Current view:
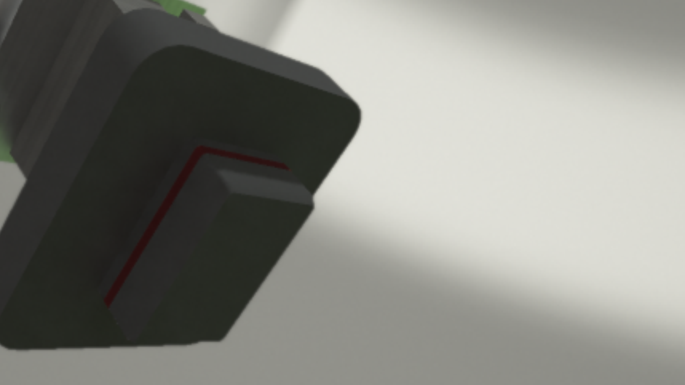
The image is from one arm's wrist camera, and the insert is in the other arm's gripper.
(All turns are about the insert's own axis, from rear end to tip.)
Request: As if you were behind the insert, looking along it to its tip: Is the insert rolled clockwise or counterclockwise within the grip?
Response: counterclockwise
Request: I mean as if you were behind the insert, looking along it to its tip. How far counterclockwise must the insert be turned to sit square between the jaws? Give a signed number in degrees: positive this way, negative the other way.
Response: -18
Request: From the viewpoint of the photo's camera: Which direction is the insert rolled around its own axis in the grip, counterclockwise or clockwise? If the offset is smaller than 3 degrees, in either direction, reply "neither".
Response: clockwise
